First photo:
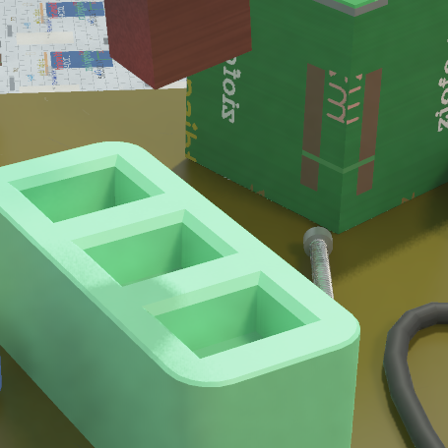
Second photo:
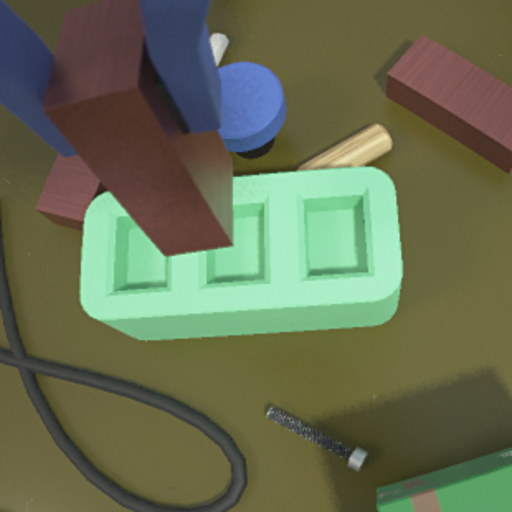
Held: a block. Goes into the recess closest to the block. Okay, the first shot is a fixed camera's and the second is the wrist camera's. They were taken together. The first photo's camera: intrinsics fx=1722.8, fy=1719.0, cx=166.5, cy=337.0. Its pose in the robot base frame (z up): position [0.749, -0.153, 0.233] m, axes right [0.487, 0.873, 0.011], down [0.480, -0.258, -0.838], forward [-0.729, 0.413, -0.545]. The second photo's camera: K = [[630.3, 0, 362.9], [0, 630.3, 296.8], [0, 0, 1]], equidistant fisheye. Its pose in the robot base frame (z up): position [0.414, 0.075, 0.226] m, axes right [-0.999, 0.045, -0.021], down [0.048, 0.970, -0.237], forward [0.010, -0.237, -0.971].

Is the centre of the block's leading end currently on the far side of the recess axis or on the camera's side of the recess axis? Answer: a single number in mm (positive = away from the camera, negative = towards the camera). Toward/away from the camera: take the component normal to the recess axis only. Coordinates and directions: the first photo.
4.3
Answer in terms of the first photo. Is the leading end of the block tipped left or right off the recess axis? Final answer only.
right
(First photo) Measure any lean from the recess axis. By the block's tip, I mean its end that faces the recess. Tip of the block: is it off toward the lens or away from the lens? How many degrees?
Away from the lens, 6.4°
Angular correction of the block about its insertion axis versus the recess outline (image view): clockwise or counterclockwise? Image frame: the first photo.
clockwise
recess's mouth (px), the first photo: [154, 246]
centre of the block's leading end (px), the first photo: [180, 53]
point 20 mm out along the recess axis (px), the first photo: [154, 167]
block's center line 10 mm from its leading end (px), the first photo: [177, 11]
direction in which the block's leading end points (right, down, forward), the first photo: [0.07, 0.77, 0.63]
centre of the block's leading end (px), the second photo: [199, 207]
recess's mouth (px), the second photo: [233, 240]
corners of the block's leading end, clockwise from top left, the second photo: [167, 172], [232, 160], [234, 246], [165, 257]
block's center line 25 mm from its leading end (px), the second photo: [164, 152]
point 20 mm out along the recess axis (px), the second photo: [218, 218]
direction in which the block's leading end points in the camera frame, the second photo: [0.08, 0.35, 0.93]
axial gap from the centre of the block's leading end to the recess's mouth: 44.9 mm
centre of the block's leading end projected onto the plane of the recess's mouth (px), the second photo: [236, 260]
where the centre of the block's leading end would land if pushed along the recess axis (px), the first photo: [177, 237]
